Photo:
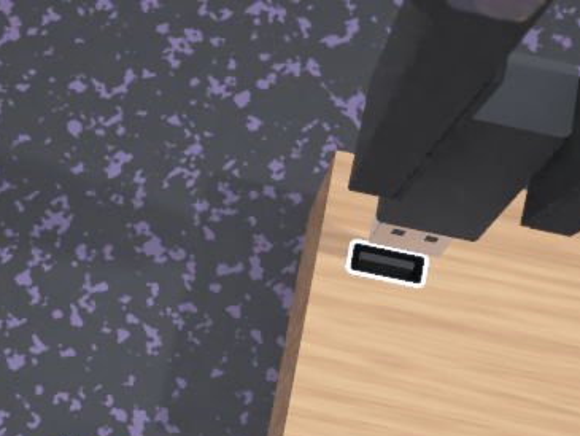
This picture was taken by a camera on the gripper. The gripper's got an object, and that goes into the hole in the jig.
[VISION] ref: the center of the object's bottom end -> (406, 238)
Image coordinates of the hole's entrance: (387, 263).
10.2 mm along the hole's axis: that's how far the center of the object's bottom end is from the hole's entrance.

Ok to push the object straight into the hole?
Yes. It's lined up and straight, so push it straight in.

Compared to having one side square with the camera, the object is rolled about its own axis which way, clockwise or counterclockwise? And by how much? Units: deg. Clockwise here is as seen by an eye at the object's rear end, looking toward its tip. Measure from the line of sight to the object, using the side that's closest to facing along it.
24° counterclockwise
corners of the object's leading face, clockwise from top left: (372, 218), (444, 233), (440, 258), (367, 243)
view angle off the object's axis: 30°
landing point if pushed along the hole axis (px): (388, 263)
